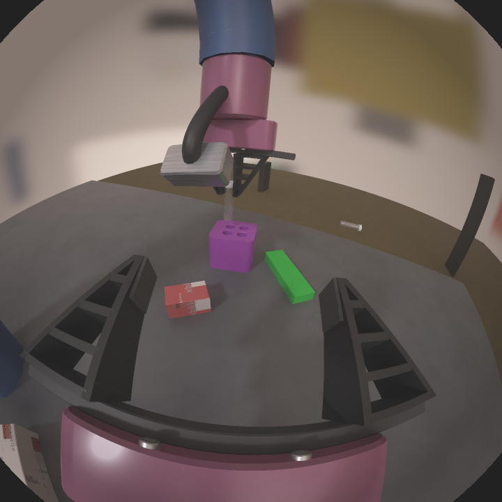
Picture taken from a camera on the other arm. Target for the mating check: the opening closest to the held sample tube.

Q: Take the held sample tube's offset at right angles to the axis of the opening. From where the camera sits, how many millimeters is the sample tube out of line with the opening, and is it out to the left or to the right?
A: 3 mm, to the left
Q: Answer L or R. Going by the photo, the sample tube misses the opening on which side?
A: L
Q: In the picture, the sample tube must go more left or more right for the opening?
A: More right
